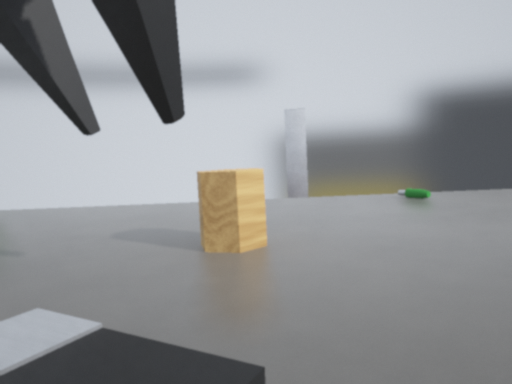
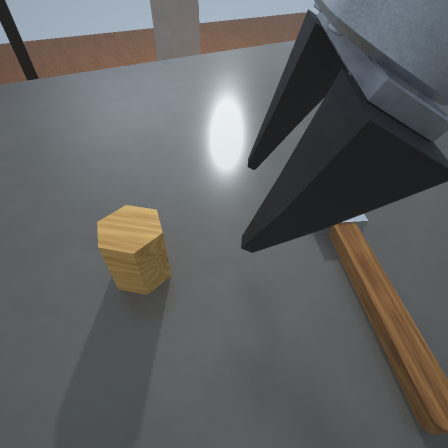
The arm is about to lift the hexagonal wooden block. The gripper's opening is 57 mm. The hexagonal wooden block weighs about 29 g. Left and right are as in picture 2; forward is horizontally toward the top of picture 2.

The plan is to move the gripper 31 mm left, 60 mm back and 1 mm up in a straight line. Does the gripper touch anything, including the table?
No
